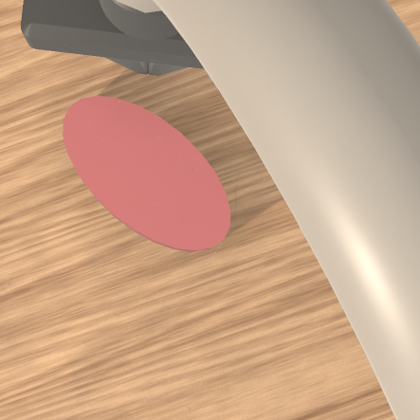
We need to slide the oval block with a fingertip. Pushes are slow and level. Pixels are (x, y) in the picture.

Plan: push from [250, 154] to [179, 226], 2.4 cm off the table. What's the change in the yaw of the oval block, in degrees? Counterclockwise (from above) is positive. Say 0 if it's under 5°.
-35
